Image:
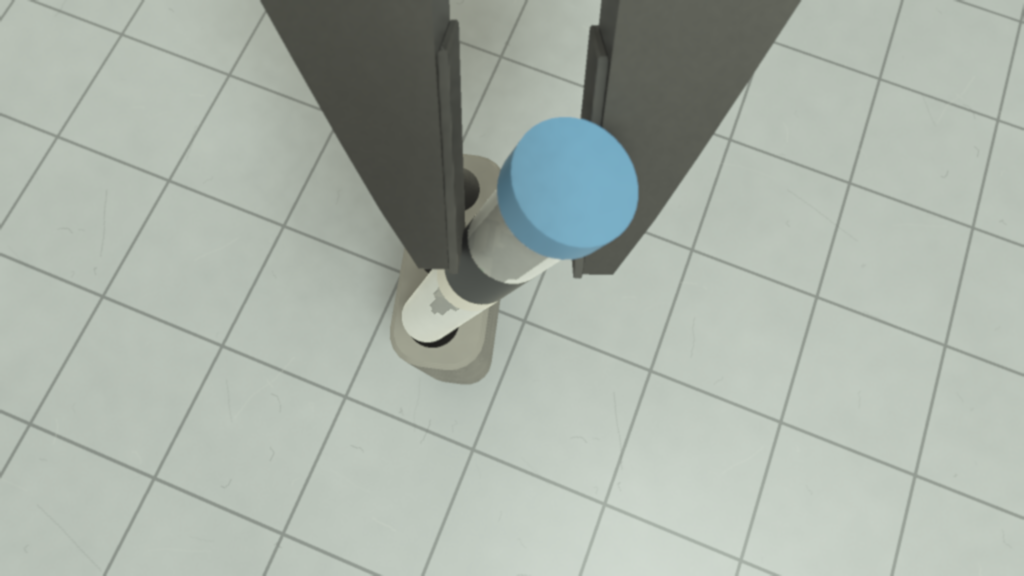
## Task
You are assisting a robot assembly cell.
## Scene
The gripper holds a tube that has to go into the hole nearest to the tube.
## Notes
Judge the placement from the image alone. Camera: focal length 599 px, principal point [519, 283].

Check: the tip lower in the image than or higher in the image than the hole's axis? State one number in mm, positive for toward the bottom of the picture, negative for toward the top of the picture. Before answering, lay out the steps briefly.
Tip at [426, 317], hole at [433, 322]
Gap along the axis ≈ 9.4 mm
Pushed straight in, it lands at [430, 322]
Its miss has a component of 0.7 px toward the bottom of the picture
Scale that way ≈ 3.32 px/mm
Offset = 0.7 / 3.32 = 0.2 mm
Answer: +0.2
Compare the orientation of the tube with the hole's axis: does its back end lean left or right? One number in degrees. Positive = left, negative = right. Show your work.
Tip at [426, 317]
50 mm back along its center line: [469, 278]
If it were straight, that would be at [392, 274]
The difference has a component of 75.6 px right
At about 4.92 px/mm, that's 75.6 / 4.92 = 15.4 mm
Its back end leans asin(15.4 / 50) = 18° that way, so its tip points left
Answer: -18
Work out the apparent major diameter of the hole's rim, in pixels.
53 px
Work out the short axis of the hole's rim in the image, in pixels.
51 px
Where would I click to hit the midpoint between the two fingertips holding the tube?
[516, 251]
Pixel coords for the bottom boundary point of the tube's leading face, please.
[425, 339]
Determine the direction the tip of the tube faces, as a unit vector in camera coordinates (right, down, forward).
[-0.32, 0.21, 0.92]
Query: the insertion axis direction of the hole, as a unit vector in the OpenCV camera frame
[-0.01, 0.23, 0.97]
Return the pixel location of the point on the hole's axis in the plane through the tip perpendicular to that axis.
[429, 316]
